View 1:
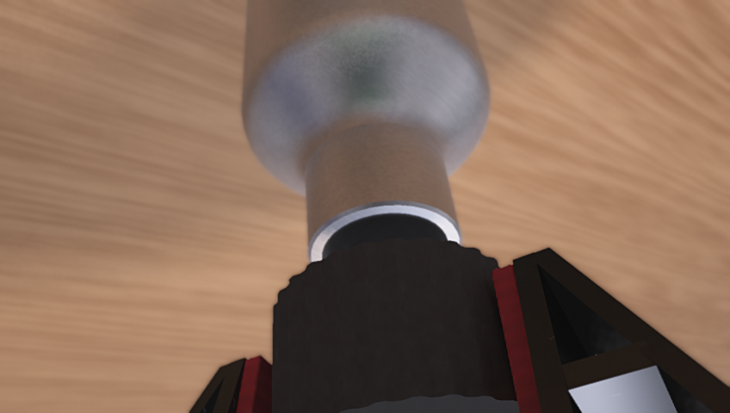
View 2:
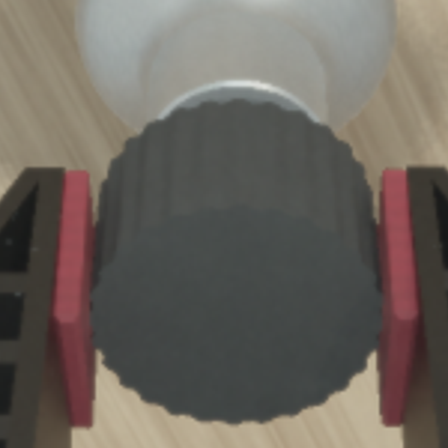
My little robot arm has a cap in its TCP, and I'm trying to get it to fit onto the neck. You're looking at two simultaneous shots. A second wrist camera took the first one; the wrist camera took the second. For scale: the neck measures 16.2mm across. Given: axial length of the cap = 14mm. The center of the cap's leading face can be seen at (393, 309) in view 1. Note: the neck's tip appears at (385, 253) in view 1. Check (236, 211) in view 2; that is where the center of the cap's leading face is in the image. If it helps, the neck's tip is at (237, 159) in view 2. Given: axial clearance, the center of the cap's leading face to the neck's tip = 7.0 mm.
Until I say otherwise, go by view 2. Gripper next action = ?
It's lined up and straight, so slide it straight on.
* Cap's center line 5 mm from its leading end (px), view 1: (399, 357)
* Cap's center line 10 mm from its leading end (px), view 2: (236, 290)
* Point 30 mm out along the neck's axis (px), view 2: (239, 403)
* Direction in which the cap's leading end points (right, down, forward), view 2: [-0.02, -0.64, 0.77]
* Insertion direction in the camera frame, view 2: [-0.02, -0.64, 0.77]
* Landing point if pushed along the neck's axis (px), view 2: (235, 161)
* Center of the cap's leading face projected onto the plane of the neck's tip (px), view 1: (385, 251)
